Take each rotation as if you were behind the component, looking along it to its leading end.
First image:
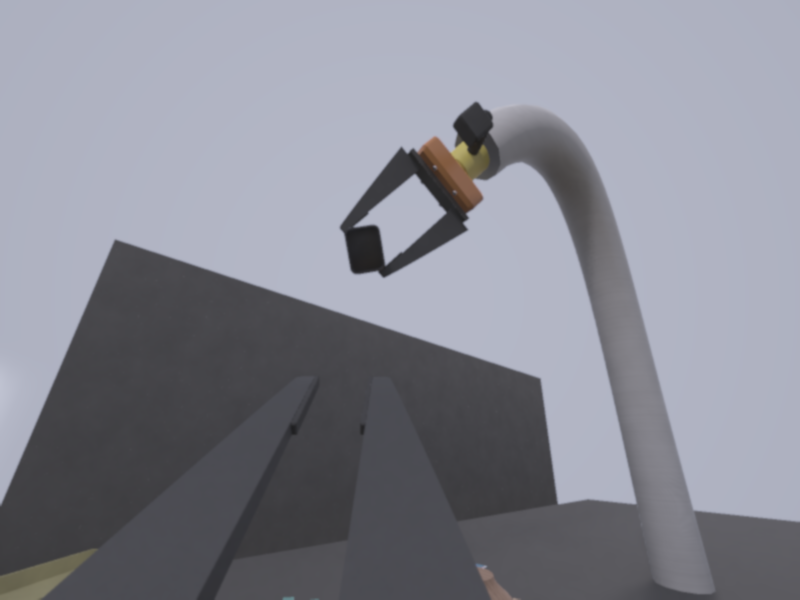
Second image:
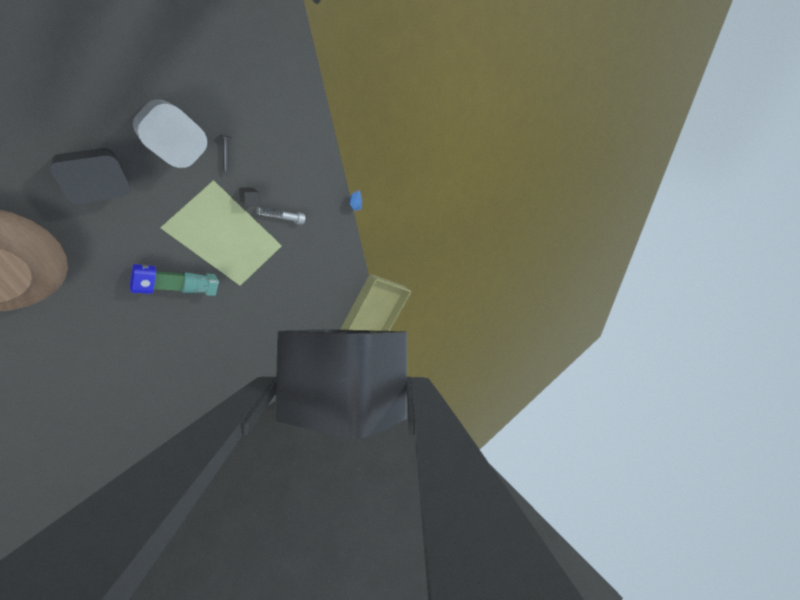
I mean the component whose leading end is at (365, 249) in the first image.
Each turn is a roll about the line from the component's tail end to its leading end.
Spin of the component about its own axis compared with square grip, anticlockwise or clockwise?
Anticlockwise
